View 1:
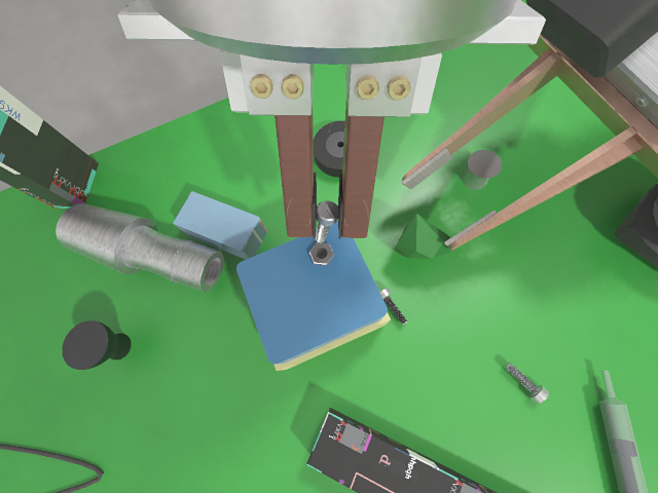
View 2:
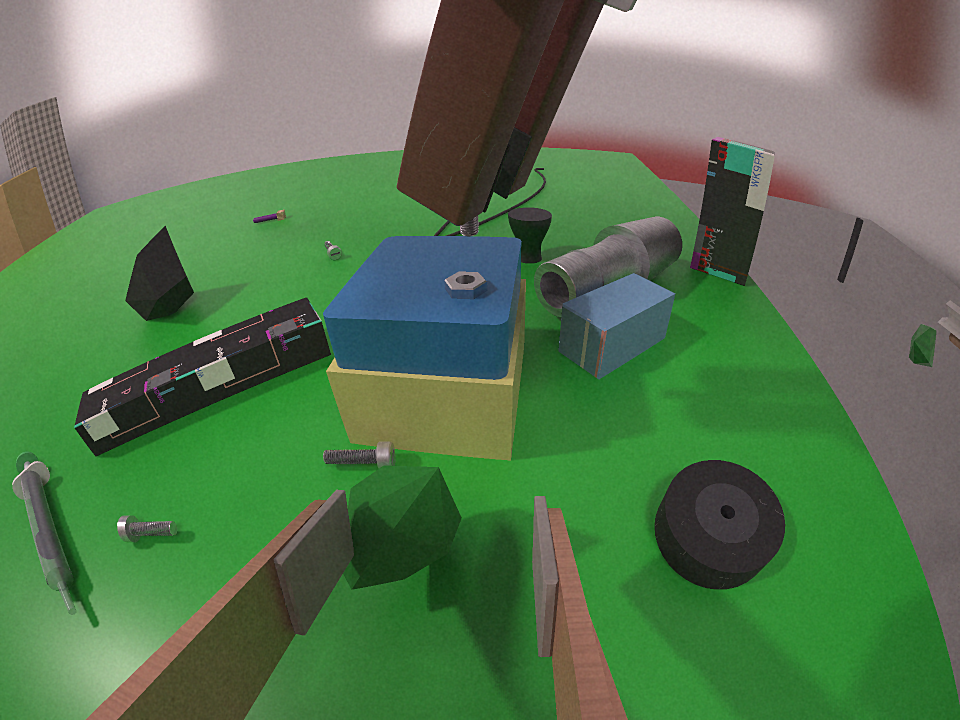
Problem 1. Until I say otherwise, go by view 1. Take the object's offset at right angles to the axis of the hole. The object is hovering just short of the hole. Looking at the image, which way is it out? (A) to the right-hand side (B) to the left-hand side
A
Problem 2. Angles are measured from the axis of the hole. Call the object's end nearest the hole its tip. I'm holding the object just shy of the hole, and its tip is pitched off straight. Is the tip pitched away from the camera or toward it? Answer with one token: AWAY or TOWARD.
TOWARD
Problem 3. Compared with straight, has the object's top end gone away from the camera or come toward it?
Away
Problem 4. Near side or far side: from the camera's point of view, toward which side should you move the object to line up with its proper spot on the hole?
Near side
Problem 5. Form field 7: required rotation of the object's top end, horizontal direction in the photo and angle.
Left, 14°
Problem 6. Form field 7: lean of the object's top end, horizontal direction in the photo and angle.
Right, 14°
